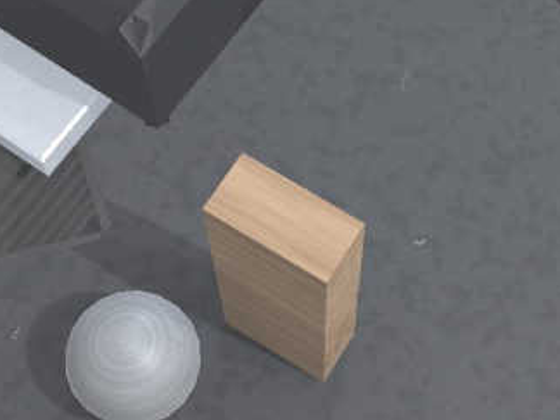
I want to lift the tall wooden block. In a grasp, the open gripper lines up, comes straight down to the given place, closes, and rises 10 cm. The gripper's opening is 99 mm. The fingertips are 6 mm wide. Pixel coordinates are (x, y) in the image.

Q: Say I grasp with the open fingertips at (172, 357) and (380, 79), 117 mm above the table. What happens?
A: The fingers miss it, and close on air.
